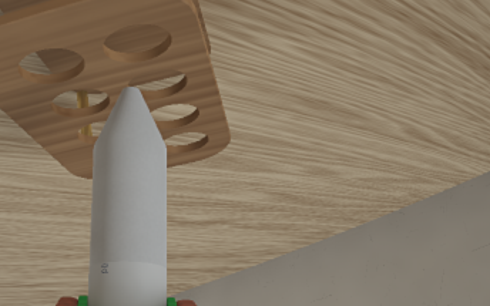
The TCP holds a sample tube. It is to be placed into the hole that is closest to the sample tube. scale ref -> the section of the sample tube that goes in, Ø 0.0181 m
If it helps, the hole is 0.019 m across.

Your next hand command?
Swing the sample tube's back end 8° right, pivoting on its tip. Move the sample tube 3.7 mm right and 1.4 mm farther from the camera. Then slide it straight in.
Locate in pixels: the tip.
[130, 90]
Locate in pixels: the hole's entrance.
[137, 44]
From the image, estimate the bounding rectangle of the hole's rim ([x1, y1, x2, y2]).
[103, 24, 171, 62]
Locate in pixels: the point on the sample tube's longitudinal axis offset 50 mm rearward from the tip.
[127, 283]
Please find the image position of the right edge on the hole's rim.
[171, 39]
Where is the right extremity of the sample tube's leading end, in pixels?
[139, 90]
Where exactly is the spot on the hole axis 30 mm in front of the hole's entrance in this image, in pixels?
[154, 143]
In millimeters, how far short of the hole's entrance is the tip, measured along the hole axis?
14.9 mm
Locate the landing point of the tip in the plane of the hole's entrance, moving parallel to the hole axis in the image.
[123, 43]
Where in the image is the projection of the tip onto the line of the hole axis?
[145, 91]
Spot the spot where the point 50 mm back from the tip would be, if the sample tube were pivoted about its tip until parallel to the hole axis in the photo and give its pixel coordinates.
[159, 281]
